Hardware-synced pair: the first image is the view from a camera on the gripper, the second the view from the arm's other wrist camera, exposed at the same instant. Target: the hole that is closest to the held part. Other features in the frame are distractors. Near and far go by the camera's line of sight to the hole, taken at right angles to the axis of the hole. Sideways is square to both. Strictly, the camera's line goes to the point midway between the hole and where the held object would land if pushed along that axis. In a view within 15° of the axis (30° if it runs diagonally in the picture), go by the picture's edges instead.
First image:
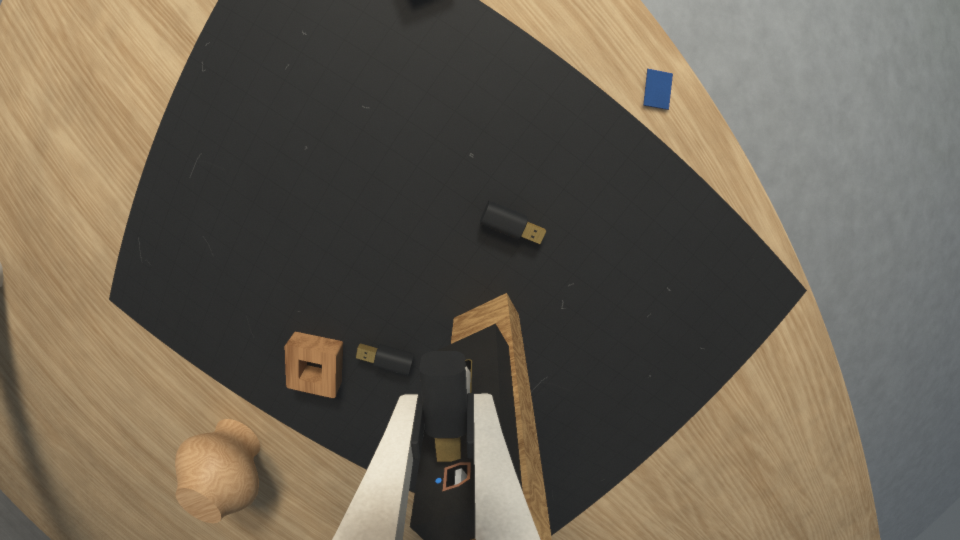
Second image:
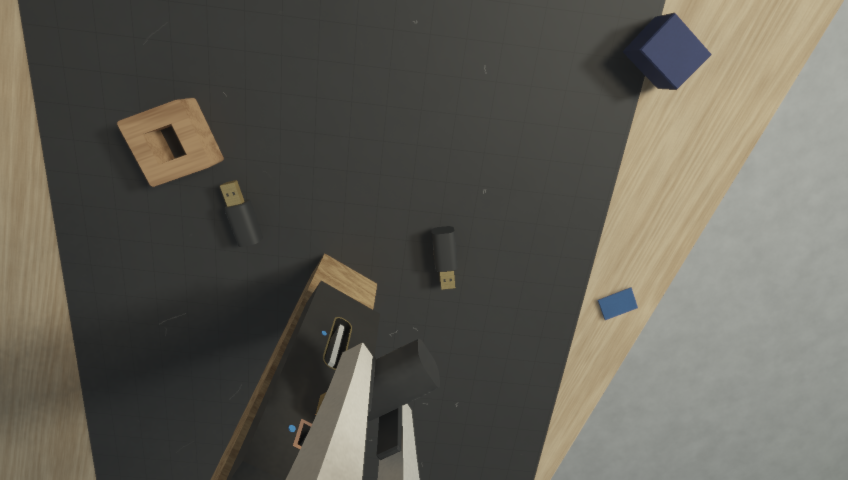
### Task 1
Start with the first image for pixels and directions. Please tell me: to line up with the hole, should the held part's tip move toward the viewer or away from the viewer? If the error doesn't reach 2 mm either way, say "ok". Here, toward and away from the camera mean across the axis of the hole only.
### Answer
Toward
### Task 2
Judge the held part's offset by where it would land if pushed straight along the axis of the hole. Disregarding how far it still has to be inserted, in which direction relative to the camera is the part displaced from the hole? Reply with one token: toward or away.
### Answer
away
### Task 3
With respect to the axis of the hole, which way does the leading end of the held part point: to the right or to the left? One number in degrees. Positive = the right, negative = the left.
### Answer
-23.4
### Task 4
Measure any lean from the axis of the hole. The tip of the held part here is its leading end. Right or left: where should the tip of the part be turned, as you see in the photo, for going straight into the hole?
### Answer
right
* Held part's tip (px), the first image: (449, 453)
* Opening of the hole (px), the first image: (456, 474)
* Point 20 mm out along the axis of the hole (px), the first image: (423, 433)
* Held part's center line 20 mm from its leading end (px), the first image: (445, 404)
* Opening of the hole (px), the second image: (312, 439)
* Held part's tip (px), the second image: (324, 413)
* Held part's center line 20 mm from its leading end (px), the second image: (383, 384)
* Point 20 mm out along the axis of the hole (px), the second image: (348, 390)
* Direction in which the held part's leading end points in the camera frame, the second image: [-0.87, 0.47, 0.17]
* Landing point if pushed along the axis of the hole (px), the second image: (315, 425)
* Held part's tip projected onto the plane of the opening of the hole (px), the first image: (457, 463)
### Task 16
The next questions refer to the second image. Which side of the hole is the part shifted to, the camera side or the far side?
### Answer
The far side, 5 mm.
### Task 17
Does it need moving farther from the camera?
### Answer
No.
